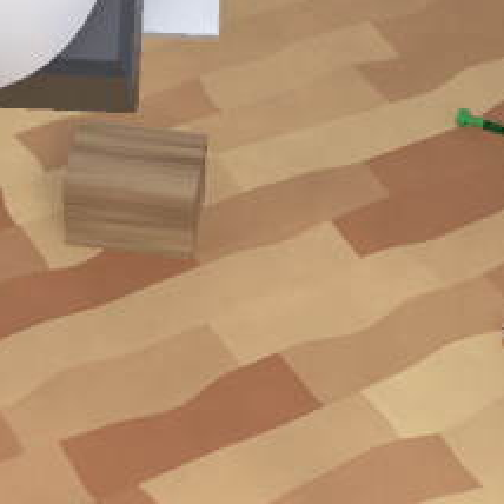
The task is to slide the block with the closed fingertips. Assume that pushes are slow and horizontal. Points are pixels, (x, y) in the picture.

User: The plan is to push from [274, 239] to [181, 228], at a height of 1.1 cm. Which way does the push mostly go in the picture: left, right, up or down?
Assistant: left

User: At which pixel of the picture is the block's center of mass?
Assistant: [136, 188]

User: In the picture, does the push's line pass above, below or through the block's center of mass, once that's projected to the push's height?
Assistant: Below it

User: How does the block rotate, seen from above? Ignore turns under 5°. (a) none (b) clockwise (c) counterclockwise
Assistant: b
